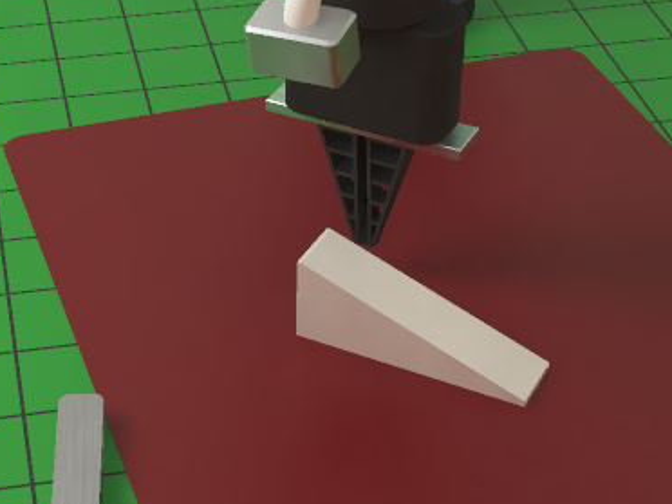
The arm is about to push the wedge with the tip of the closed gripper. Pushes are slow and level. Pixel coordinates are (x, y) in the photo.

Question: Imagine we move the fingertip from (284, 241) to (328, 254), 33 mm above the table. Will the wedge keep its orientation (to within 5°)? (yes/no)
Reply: yes
